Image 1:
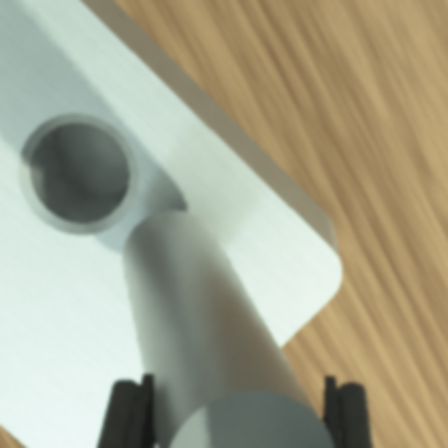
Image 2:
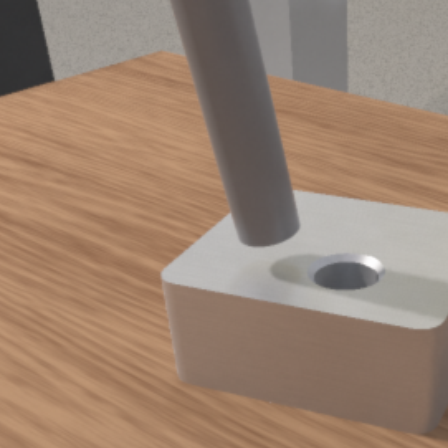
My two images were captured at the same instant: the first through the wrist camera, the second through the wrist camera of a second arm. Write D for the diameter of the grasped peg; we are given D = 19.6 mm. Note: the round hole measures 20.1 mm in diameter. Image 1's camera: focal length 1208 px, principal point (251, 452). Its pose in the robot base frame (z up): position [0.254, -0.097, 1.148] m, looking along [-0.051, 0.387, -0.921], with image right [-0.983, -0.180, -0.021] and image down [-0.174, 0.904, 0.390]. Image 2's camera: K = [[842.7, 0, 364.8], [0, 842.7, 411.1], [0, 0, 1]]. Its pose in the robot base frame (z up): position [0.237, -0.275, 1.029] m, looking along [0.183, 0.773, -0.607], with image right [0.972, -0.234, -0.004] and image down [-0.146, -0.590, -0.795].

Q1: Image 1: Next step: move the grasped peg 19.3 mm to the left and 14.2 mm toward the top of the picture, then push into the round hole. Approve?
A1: No. Tilt the grasped peg's tail end 10° to the left, pivoting on its tip. Then make that move, and push it straight in.
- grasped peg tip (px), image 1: (172, 260)
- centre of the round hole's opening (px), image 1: (78, 175)
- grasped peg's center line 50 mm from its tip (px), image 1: (199, 332)
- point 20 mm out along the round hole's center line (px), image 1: (61, 195)
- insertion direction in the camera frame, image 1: [0.02, -0.39, 0.92]
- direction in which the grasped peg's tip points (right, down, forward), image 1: [-0.14, -0.37, 0.92]
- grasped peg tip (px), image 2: (268, 229)
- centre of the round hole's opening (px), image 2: (346, 271)
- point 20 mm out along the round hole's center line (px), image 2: (344, 210)
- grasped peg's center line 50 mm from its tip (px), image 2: (226, 64)
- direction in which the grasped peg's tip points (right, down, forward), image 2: [0.15, 0.73, 0.66]
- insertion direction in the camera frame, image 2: [0.00, 0.79, 0.61]
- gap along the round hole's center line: 11.4 mm
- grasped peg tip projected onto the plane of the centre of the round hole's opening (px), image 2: (271, 263)
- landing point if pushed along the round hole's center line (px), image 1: (176, 247)

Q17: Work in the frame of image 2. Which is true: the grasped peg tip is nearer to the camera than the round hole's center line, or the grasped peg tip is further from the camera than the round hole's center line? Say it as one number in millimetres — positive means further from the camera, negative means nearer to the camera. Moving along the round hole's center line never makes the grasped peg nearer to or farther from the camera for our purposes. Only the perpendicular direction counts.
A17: 7.0

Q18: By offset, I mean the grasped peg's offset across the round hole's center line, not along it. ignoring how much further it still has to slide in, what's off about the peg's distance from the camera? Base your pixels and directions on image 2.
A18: it's too far
